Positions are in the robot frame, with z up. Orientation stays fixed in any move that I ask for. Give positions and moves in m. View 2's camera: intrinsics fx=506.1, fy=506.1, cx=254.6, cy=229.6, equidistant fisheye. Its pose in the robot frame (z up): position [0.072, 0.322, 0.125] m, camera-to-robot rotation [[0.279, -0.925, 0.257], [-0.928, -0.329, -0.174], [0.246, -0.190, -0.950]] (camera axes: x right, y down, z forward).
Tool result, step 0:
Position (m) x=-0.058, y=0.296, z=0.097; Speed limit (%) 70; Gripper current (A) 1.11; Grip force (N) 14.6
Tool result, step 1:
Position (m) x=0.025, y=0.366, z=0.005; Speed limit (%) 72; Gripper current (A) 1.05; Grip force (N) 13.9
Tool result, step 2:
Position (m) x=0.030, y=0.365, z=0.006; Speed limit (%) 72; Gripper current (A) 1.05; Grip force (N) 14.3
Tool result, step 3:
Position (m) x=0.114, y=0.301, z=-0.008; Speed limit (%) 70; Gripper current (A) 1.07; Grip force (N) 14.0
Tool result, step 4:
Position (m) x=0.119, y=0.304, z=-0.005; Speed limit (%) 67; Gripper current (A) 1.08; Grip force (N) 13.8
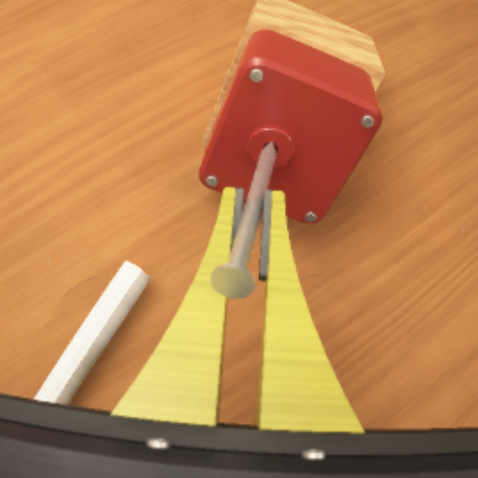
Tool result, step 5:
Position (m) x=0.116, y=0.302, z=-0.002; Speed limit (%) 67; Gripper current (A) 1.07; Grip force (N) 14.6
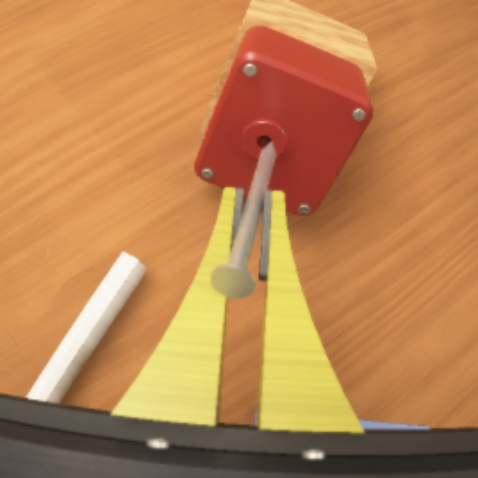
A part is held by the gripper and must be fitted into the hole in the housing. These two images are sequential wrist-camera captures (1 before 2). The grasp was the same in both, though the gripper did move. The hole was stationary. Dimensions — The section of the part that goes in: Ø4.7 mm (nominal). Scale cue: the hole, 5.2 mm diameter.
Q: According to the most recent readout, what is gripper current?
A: 1.07 A
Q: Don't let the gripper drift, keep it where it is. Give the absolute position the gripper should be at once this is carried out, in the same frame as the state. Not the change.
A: x=0.116, y=0.302, z=-0.002
